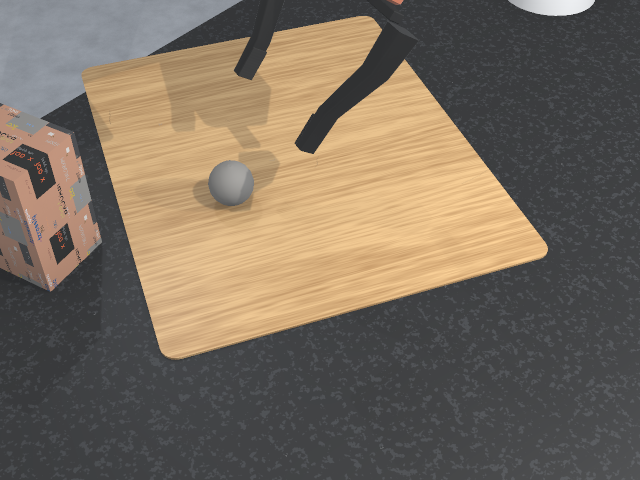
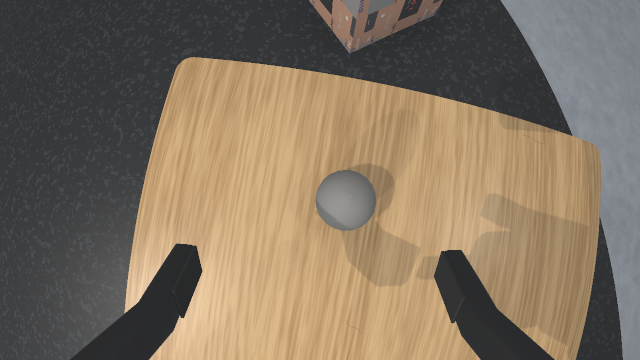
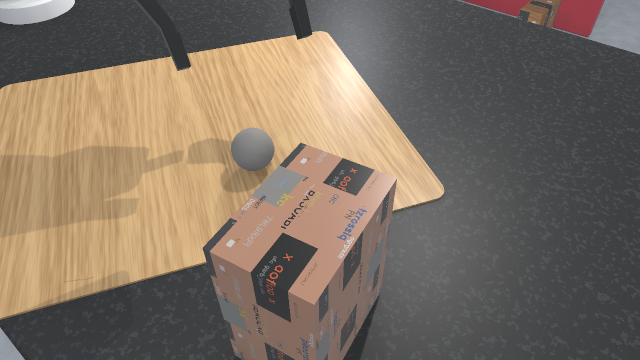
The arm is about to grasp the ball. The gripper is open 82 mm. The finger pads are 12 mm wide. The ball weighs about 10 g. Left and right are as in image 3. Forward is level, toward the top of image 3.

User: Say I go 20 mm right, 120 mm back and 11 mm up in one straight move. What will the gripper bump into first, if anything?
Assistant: Nothing
